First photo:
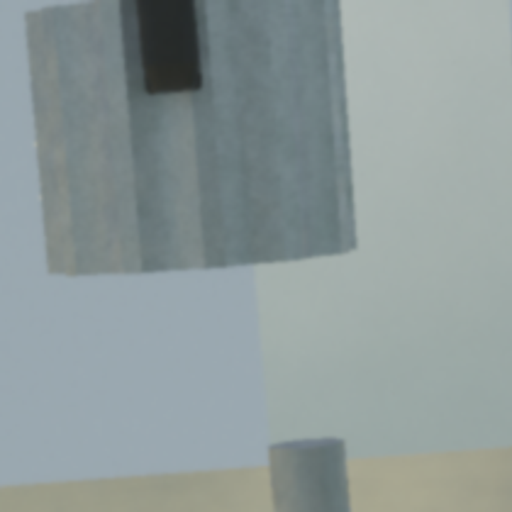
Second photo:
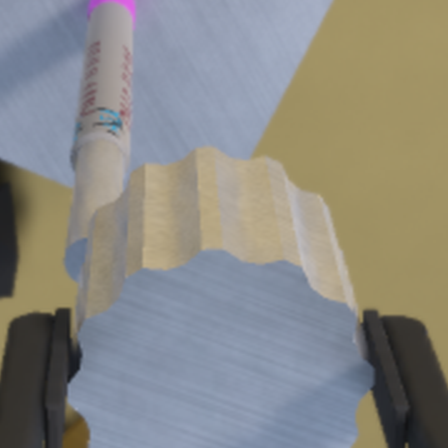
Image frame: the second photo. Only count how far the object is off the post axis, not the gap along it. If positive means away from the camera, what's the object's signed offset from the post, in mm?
-7 mm
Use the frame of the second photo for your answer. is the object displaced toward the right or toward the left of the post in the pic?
toward the right
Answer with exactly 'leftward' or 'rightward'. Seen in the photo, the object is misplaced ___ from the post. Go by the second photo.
rightward
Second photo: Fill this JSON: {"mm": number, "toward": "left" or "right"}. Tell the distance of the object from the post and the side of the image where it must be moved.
{"mm": 12, "toward": "left"}
